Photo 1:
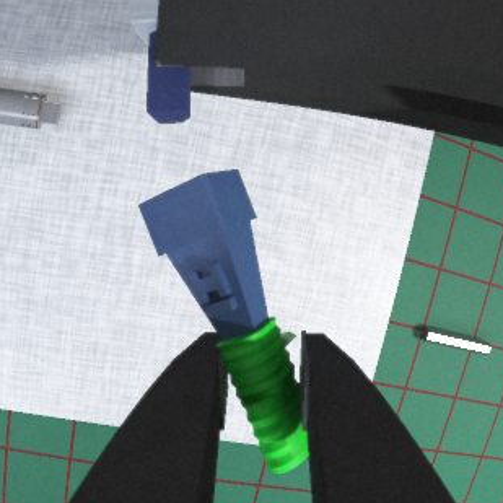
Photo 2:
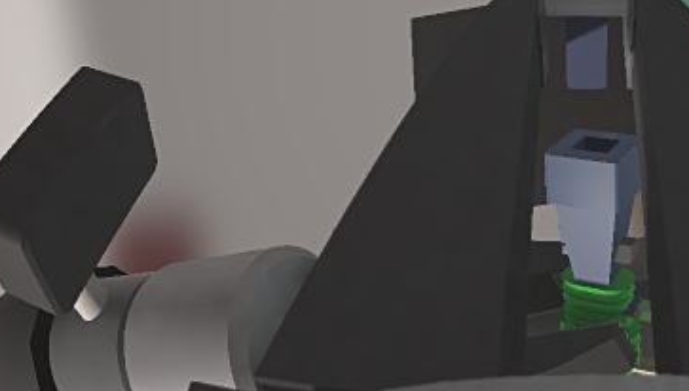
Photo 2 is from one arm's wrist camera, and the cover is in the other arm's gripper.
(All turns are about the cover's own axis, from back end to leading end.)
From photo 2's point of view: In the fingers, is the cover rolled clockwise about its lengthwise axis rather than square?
Yes

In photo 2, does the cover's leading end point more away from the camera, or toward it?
Toward

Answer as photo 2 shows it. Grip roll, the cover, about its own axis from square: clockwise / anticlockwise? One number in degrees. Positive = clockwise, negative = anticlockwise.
23
